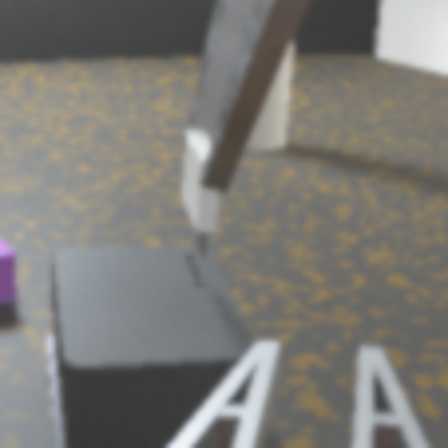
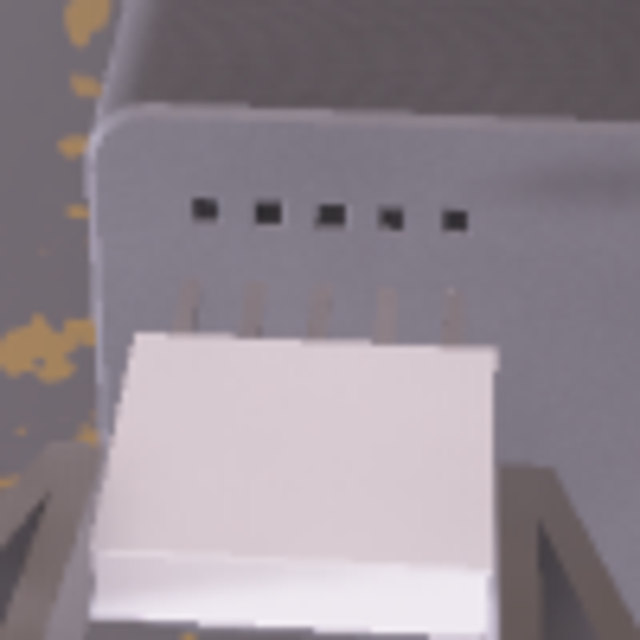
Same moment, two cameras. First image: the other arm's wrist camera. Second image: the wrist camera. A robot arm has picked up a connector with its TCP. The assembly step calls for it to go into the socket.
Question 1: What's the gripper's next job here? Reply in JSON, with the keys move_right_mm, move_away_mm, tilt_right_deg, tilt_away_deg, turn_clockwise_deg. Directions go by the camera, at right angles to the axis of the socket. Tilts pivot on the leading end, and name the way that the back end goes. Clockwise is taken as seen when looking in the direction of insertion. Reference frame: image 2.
{"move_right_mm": 0.1, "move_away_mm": 0.0, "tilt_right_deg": 0, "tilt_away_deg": 0, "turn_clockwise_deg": 0}
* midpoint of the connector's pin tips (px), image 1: [196, 243]
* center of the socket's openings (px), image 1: [194, 270]
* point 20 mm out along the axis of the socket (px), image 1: [198, 216]
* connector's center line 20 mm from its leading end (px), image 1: [200, 187]
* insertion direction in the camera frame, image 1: [-0.11, 0.91, 0.41]
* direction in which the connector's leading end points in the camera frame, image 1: [-0.11, 0.91, 0.41]
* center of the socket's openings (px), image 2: [331, 217]
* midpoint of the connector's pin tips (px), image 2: [322, 291]
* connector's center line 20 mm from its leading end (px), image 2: [304, 457]
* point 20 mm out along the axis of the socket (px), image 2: [315, 368]
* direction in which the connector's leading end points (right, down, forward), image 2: [0.09, -0.53, 0.84]
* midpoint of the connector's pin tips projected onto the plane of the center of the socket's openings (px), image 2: [330, 217]
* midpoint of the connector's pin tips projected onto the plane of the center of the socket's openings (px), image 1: [194, 270]
